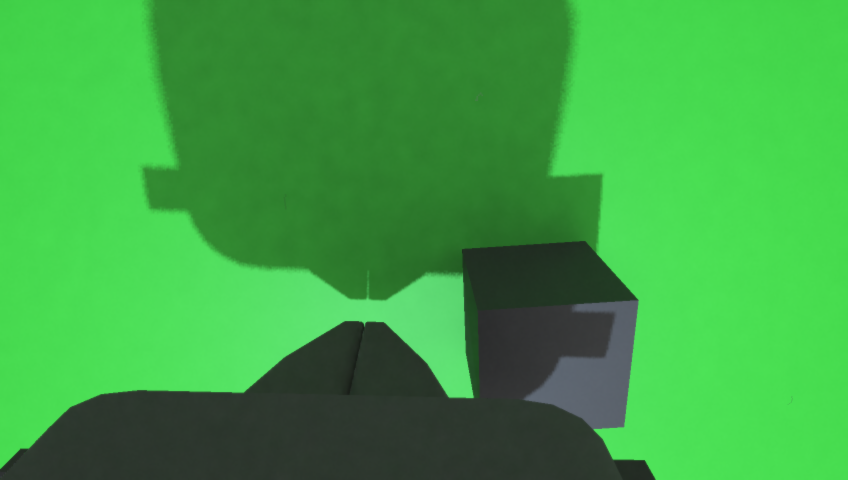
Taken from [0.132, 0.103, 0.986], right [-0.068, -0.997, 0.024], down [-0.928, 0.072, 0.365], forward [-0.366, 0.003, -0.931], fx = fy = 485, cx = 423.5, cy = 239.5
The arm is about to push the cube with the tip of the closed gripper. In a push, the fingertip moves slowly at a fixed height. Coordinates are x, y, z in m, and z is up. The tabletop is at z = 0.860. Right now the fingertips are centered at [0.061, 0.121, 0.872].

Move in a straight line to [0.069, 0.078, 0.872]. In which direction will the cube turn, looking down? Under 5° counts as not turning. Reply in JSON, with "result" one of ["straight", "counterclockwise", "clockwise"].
{"result": "clockwise"}
